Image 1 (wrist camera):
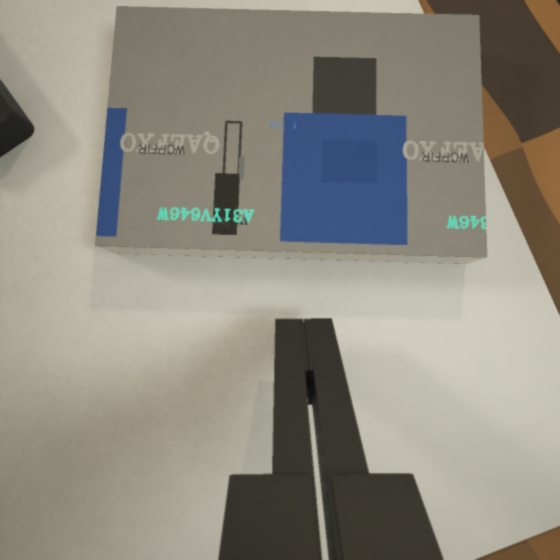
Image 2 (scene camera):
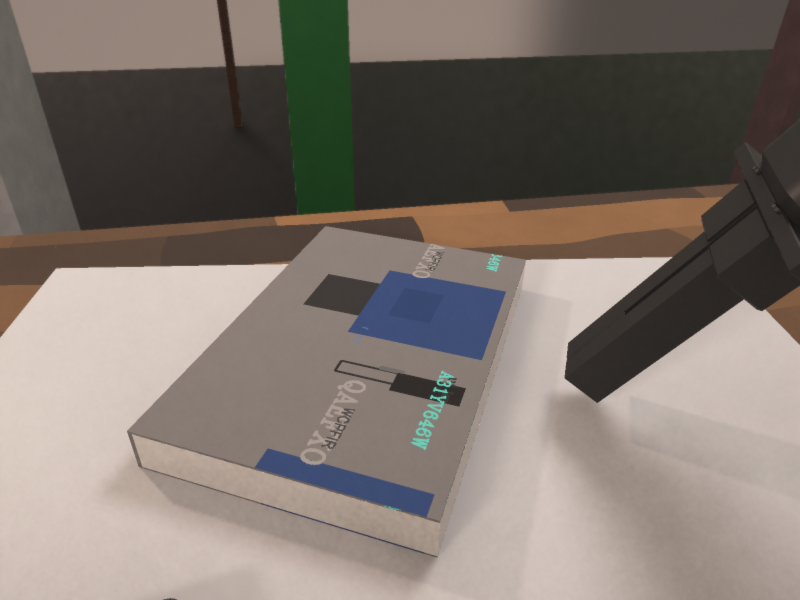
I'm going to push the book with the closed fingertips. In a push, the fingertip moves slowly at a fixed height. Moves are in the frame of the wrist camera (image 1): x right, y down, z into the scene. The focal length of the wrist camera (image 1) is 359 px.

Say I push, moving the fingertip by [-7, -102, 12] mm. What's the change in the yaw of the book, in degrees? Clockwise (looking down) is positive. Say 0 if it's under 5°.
0
